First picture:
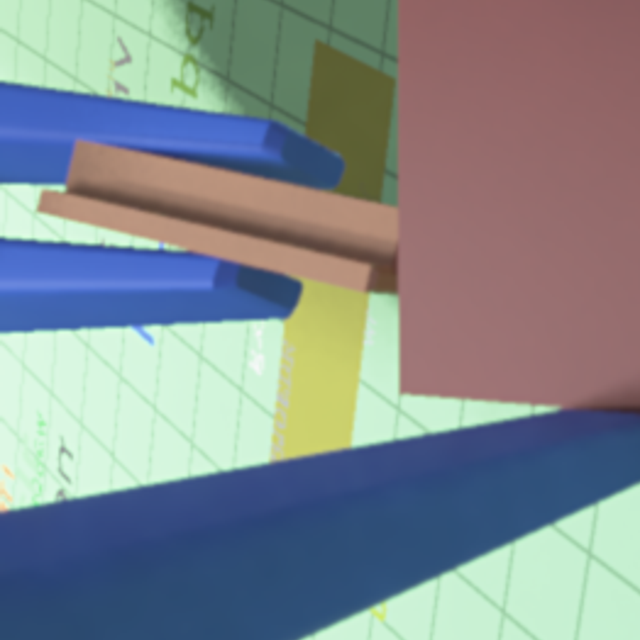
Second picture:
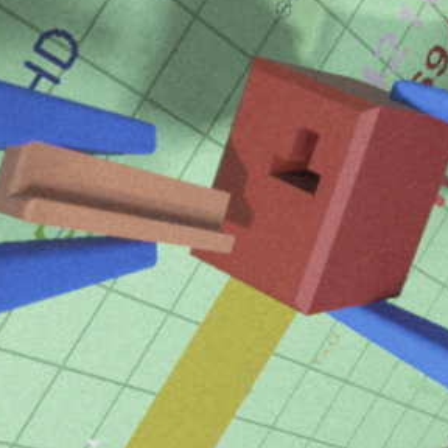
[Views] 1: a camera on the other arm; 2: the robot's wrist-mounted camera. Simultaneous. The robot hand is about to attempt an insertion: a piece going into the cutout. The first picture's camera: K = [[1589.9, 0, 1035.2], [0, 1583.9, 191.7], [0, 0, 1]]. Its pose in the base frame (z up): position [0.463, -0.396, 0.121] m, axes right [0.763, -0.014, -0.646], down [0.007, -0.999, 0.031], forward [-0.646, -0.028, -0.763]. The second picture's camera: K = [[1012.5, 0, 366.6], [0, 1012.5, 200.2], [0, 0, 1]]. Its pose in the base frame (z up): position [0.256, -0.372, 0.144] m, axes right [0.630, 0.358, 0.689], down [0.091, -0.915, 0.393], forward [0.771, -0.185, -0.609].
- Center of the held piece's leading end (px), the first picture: (410, 254)
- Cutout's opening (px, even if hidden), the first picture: (466, 131)
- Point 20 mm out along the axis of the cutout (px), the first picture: (288, 135)
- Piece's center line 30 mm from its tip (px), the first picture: (150, 195)
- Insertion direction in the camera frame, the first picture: [0.89, 0.00, -0.45]
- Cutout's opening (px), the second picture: (300, 157)
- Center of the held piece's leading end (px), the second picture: (215, 218)
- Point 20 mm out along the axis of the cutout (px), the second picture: (209, 151)
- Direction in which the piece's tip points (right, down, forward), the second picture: [0.33, 0.12, 0.94]
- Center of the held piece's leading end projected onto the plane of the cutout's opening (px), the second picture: (257, 217)
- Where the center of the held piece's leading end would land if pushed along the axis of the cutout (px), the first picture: (497, 256)
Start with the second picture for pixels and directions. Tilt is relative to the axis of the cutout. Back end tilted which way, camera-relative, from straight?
Toward the camera.
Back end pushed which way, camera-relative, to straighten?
Away from the camera.
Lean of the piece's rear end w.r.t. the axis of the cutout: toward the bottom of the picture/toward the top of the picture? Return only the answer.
Up
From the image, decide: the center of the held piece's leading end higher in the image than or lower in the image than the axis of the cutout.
Lower
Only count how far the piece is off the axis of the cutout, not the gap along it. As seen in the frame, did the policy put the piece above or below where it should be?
Below
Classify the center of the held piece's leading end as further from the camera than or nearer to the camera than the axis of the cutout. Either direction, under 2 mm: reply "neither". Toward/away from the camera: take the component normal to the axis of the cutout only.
Further
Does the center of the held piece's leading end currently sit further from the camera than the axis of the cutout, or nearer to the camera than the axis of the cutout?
Further
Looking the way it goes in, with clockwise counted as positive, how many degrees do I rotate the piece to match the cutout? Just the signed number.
+8
